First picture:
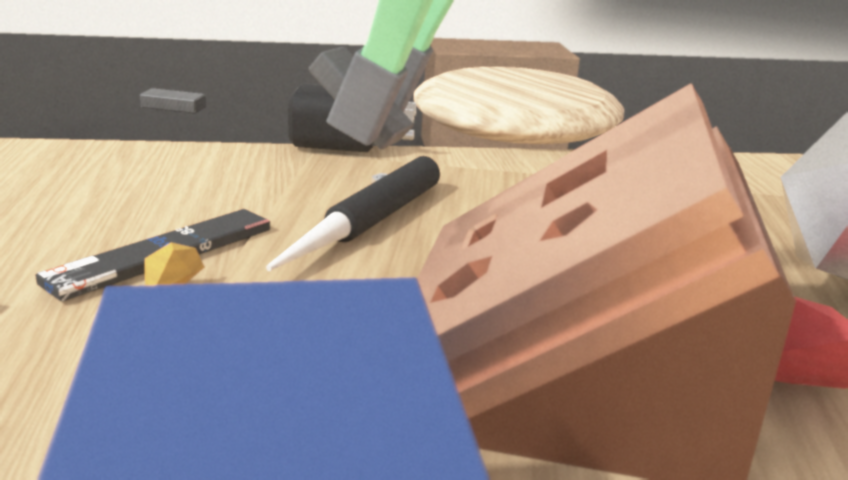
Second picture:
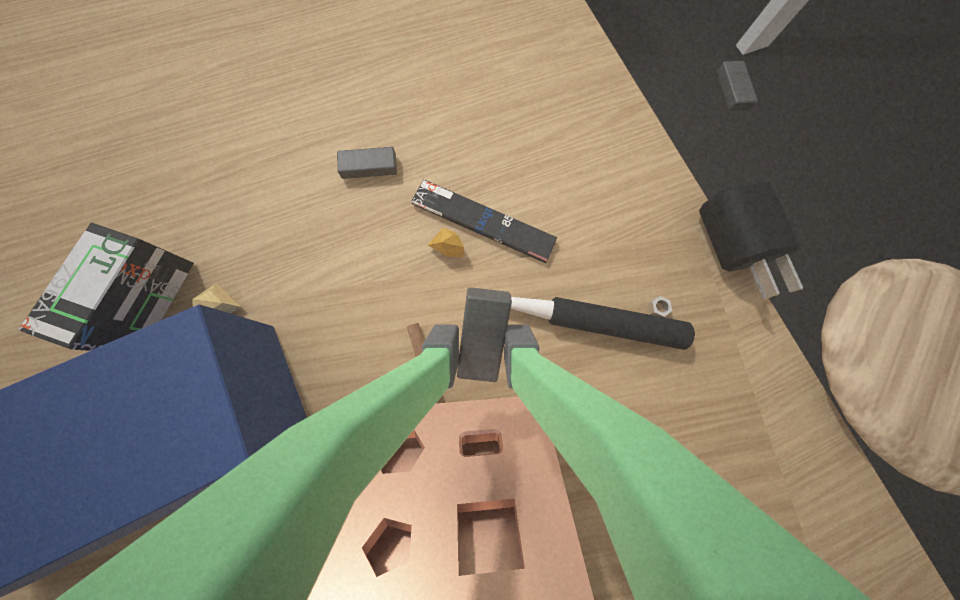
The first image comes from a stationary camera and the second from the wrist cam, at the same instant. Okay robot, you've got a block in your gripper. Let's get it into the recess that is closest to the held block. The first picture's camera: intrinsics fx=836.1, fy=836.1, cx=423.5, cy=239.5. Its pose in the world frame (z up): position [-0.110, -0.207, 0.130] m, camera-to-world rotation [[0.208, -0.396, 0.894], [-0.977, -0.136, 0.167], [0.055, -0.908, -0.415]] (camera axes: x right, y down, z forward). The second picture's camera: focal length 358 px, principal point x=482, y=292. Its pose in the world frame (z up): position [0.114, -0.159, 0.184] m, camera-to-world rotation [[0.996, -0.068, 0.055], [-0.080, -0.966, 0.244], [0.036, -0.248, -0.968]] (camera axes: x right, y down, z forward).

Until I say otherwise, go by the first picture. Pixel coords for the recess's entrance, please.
x=479, y=231
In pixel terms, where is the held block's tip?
x=398, y=137
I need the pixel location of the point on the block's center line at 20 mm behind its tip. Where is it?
x=352, y=86
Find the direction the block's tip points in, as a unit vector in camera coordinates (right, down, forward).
[0.67, 0.74, -0.01]
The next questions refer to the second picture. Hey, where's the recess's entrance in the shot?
x=480, y=442
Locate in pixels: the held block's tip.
x=477, y=374
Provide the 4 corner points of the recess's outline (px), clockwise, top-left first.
x=461, y=434, x=498, y=430, x=500, y=451, x=462, y=454
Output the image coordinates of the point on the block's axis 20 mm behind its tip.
x=484, y=325
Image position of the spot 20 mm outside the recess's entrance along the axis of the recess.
x=479, y=413
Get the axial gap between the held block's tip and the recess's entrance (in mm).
36
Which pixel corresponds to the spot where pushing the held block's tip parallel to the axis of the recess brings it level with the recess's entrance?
x=479, y=432
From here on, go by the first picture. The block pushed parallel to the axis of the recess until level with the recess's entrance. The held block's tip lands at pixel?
x=467, y=237
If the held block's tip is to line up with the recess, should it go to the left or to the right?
right
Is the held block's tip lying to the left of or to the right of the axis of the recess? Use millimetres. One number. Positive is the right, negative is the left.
-4
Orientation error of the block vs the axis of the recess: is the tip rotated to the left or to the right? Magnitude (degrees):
7.5 degrees right
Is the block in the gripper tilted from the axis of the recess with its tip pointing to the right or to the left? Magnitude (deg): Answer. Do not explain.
7.5 degrees right
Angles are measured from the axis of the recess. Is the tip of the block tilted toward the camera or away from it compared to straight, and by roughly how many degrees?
Toward the camera, 13.2°
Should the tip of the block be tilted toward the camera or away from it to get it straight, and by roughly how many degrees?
Away from the camera, 13.2°
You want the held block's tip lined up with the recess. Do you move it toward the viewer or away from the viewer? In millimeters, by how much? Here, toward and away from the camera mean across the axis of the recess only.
1 mm toward
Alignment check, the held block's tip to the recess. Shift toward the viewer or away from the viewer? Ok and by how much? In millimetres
1 mm toward
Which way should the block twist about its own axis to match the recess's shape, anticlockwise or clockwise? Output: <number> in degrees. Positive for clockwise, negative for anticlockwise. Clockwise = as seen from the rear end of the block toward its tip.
-5.4
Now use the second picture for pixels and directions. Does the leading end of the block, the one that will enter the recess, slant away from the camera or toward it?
toward
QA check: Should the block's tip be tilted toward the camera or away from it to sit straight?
The tip should be tilted 12.2° away from the camera.
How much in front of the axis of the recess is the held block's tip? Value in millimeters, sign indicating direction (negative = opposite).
-4
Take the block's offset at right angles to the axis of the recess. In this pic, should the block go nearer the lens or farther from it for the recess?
Nearer
